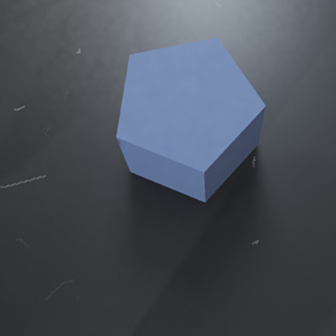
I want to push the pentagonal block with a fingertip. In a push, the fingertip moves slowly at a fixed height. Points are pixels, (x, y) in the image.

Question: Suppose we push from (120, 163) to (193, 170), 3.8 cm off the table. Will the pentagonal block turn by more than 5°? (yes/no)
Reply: yes

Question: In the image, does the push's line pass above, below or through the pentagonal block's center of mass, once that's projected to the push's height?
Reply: Below it

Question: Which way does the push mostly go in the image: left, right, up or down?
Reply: right
